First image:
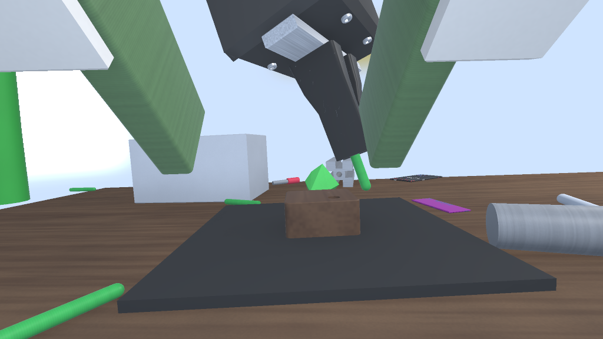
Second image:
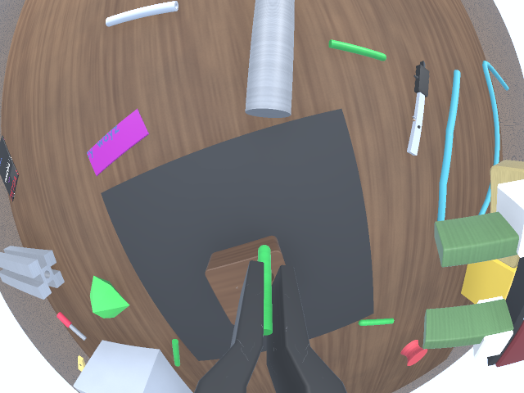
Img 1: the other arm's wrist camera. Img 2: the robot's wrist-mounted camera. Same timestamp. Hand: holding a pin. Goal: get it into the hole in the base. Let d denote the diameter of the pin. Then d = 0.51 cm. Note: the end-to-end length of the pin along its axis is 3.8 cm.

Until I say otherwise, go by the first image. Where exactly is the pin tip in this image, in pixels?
(367, 190)
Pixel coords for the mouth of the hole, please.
(333, 197)
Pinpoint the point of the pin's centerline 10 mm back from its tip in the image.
(361, 172)
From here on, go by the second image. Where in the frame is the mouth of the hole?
(266, 277)
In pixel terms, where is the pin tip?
(264, 246)
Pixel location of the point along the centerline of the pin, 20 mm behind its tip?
(264, 285)
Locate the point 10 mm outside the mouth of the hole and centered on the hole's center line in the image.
(268, 290)
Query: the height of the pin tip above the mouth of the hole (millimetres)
4 mm
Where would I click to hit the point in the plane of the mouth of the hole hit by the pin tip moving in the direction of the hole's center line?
(263, 243)
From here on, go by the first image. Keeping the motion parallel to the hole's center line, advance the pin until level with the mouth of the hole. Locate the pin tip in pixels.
(367, 197)
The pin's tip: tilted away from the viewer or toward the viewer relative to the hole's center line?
toward
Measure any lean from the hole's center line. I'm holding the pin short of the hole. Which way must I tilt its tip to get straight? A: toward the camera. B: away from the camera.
B
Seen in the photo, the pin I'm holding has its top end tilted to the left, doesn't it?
Yes
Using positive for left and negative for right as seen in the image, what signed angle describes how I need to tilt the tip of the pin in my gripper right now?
18°
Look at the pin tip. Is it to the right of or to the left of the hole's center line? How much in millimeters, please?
right, 18 mm
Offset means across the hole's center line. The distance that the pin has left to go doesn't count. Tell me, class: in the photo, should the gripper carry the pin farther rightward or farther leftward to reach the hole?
It should carry it farther leftward.
